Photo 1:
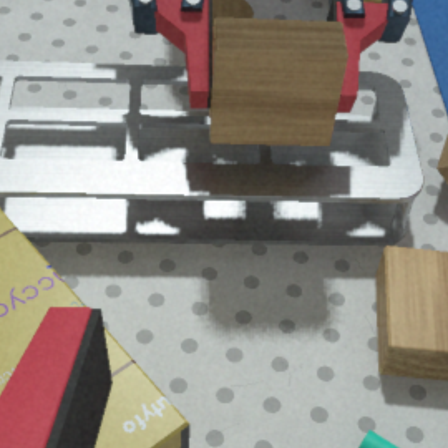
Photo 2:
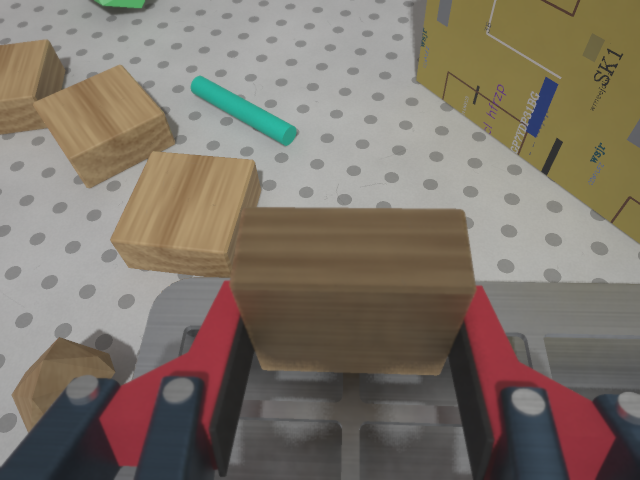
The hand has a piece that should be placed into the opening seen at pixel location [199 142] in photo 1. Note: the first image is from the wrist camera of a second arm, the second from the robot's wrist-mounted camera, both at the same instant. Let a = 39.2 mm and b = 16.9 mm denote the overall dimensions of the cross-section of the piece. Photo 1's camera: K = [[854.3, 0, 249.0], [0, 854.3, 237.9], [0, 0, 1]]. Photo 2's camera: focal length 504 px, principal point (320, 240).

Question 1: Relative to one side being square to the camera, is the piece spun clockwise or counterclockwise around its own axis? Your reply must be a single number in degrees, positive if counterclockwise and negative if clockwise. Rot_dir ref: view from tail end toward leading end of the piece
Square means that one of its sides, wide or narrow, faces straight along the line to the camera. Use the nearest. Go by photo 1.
8.3

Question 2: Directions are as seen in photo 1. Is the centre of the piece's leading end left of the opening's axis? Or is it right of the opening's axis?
Right

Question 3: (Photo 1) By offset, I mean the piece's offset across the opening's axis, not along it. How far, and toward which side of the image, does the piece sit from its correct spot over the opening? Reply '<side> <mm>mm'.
right 23mm

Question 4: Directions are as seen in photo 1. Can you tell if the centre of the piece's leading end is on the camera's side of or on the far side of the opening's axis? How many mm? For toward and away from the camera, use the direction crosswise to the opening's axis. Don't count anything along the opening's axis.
0 mm

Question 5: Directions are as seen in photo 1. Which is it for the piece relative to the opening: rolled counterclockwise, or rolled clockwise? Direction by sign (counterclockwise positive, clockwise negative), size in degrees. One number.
-0.2

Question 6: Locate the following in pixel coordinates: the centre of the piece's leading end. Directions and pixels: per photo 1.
(268, 128)

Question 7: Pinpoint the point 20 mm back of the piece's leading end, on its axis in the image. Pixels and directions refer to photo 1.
(274, 81)

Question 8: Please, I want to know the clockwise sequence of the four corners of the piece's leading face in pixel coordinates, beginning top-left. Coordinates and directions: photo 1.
(211, 111), (322, 114), (327, 146), (212, 143)

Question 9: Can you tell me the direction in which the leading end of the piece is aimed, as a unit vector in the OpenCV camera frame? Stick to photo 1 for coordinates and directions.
[-0.08, 0.63, 0.78]

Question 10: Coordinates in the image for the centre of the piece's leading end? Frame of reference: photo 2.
(350, 337)

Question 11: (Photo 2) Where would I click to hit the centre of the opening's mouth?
(445, 366)

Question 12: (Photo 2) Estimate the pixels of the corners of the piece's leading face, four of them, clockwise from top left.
(271, 306), (431, 309), (436, 373), (265, 367)

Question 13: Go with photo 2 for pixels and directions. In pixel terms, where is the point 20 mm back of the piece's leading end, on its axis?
(350, 296)

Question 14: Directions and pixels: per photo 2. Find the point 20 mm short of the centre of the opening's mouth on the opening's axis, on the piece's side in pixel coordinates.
(461, 331)

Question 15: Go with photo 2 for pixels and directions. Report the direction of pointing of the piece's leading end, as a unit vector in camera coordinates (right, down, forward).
[0.04, 0.57, 0.82]

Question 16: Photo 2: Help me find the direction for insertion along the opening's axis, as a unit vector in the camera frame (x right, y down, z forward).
[0.04, 0.57, 0.82]

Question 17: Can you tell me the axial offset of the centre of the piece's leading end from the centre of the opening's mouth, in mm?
10 mm

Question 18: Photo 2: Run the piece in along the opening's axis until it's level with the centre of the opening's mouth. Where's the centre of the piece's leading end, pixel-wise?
(350, 354)

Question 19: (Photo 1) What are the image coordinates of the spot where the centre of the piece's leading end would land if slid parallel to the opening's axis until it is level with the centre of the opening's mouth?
(266, 149)
